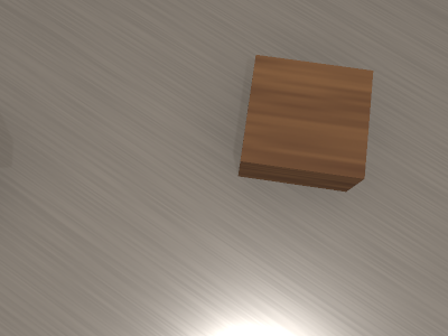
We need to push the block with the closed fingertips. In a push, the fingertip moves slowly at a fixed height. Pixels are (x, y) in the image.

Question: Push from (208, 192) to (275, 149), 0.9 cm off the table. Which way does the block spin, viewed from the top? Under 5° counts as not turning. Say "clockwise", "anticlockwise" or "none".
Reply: none
